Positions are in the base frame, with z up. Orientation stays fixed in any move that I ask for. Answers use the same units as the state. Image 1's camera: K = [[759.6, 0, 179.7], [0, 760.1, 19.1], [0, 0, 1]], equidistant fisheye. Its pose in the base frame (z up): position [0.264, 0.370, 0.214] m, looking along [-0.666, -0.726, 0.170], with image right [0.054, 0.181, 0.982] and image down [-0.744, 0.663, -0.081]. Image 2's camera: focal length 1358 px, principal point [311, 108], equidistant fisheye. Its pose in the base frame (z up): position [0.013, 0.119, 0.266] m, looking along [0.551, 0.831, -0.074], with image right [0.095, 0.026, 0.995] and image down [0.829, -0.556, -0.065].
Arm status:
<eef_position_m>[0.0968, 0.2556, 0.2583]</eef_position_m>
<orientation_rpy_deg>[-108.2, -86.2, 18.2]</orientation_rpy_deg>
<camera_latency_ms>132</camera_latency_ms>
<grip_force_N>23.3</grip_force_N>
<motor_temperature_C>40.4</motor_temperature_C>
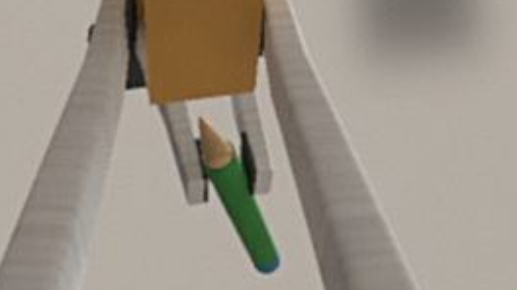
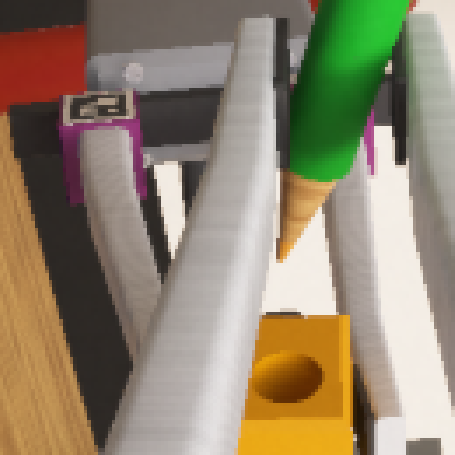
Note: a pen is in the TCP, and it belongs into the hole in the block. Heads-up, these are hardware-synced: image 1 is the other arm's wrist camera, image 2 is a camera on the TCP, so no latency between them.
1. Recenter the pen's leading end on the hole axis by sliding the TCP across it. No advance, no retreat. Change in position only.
[0.0000, -0.0002, 0.0000]
